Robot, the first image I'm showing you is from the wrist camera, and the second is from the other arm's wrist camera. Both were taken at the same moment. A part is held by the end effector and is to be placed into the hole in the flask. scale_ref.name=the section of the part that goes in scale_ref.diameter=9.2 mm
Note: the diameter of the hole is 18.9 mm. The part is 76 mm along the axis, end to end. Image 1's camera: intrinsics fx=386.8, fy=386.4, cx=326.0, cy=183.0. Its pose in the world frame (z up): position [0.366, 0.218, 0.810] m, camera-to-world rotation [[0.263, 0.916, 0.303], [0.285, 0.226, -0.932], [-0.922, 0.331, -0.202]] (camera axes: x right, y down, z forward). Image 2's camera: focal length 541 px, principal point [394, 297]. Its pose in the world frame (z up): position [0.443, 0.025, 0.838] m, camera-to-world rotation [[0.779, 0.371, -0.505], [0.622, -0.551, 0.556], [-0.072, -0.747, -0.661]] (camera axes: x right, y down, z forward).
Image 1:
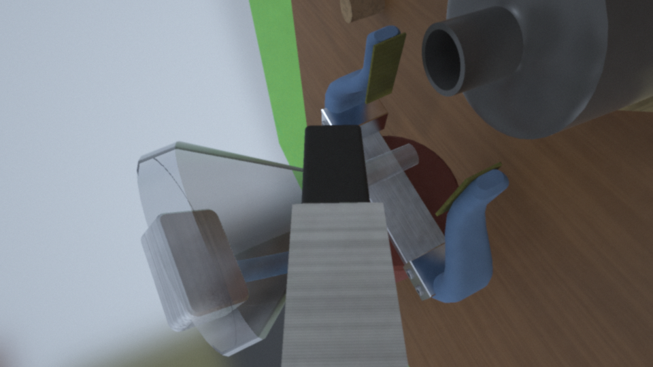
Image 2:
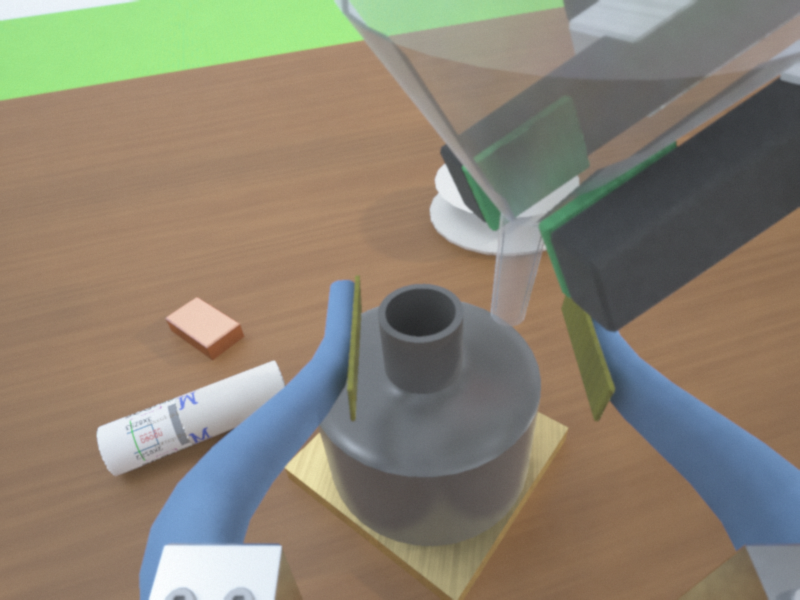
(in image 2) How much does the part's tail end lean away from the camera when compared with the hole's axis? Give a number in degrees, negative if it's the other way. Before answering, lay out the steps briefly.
If it were straight, the part would be seen about 47° from end-on
It's seen about 44° from end-on
Its tail end leans 47 - 44 = 3° closer to the camera, so its tip points farther from the camera
=> -3

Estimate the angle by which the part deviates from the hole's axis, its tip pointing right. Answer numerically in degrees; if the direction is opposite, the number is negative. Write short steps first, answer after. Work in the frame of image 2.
Tip at [507, 313]
50 mm back along its center line: [548, 93]
If it were straight, that would be at [528, 85]
The difference has a component of 18.0 px right
At about 6.55 px/mm, that's 18.0 / 6.55 = 2.7 mm
Its tail end leans asin(2.7 / 50) = 3° that way, so its tip points left
=> -3

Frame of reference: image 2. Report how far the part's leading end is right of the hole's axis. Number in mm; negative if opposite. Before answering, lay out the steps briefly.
Tip at [507, 313], hole at [420, 311]
Gap along the axis ≈ 14.9 mm
Pushed straight in, it lands at [503, 359]
Its miss has a component of 83.4 px right
Scale that way ≈ 4.0 px/mm
Offset = 83.4 / 4.0 = 20.8 mm
=> 20.8

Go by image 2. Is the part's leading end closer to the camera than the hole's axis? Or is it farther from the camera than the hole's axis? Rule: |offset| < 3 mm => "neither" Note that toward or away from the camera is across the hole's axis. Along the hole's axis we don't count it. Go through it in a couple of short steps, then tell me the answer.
Image 2: tip at [507, 313], hole at [420, 311]
Image 1: tip at [412, 153], hole at [441, 60]
Let g be the gap along the axis, d the offset away from image 2's camera, and s the offset to the right in image 2
s ≈ 20.8 mm
In image 2 it looks -1.6 mm out along the axis: 0.73 g + 0.68 d - 0.07 s = -1.6
In image 1 it looks 15.2 mm out along the axis: 0.85 g - 0.47 d - 0.24 s = 15.2
Solving: g = 14.8 mm, d = -16.1 mm
=> closer
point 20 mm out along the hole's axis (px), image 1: [384, 78]
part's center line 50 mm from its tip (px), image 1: [272, 216]
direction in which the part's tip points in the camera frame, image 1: [0.90, -0.40, 0.15]
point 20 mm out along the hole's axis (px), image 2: [417, 250]
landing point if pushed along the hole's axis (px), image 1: [451, 140]

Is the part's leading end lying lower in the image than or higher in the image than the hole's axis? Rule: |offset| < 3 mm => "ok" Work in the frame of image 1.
lower

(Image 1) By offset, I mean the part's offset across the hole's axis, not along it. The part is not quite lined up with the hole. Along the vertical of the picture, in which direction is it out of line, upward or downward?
Downward

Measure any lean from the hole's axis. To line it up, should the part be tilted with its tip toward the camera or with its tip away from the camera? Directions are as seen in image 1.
Tilt it 2° with its tip away from the camera.

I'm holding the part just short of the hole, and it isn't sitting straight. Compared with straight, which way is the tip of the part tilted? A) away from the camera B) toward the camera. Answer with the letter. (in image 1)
B

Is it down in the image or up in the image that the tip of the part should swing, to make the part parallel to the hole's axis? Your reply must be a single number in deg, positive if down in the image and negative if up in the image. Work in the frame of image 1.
4

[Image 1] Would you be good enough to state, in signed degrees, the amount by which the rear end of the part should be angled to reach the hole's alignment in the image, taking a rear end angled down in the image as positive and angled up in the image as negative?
-4°
